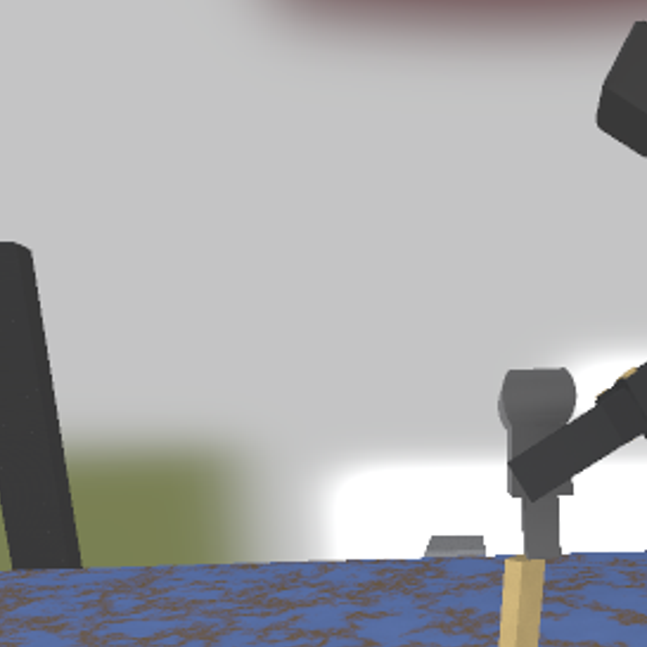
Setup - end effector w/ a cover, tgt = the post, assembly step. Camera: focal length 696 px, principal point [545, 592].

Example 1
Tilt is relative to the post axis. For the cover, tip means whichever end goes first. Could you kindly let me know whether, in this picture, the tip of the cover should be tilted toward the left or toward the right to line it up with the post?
The tip should be tilted toward the left.
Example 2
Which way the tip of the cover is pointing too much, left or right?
It points too much to the right.
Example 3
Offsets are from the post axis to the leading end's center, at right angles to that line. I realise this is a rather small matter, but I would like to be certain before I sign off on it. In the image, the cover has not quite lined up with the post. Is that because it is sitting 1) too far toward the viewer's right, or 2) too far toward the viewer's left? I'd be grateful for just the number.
1
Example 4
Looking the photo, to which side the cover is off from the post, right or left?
Right
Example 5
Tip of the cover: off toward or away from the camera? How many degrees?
Toward, 4.4°
